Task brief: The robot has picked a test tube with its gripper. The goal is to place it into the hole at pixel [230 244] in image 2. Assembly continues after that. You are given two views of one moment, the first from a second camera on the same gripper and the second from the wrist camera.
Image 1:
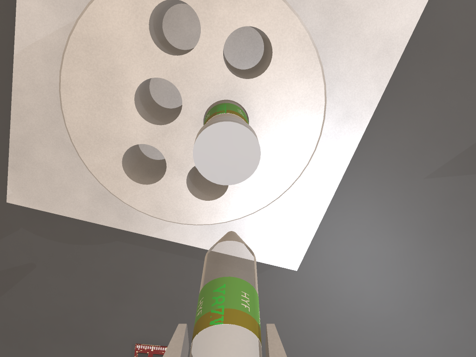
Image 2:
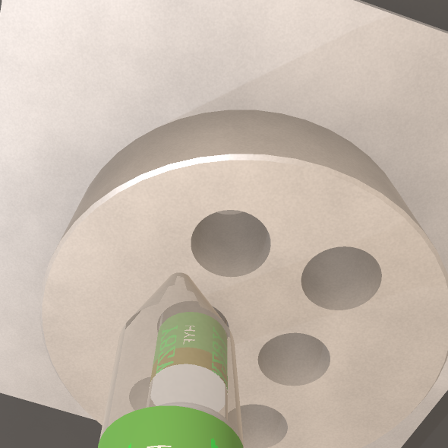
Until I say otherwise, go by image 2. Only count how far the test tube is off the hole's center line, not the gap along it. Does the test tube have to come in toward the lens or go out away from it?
out

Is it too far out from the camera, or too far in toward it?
Too far in toward the camera, 12.5 mm.

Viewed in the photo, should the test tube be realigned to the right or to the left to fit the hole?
Right

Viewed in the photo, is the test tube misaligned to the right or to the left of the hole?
Left

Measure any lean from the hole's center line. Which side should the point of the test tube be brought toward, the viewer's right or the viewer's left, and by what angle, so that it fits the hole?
The viewer's right, 2.6°

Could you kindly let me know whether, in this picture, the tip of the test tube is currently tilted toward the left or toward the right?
The tip is tilted toward the left.
